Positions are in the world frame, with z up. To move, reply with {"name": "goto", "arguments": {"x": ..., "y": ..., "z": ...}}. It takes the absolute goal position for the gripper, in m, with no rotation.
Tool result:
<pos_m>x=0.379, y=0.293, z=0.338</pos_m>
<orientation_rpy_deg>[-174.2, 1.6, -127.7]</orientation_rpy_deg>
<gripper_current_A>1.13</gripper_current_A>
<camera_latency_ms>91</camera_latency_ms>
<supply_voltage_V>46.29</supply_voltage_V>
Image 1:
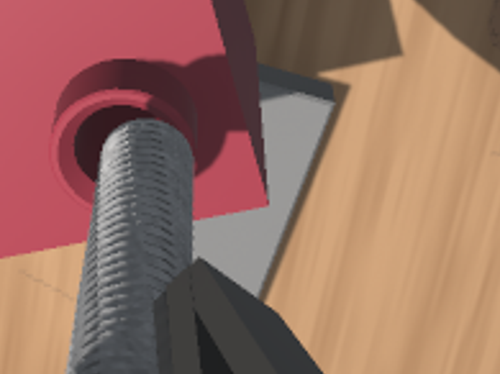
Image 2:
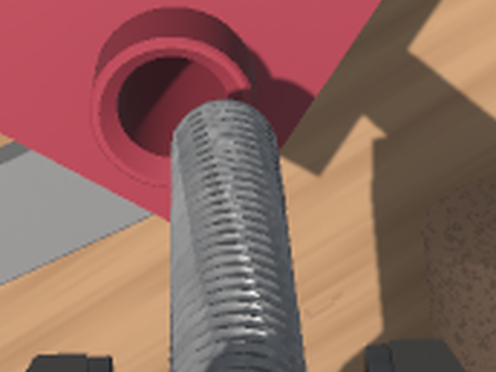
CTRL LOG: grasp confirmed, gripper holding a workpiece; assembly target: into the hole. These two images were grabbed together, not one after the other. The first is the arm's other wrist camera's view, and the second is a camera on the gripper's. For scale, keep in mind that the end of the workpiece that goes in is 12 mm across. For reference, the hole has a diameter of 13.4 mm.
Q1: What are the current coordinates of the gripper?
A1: x=0.379, y=0.293, z=0.338
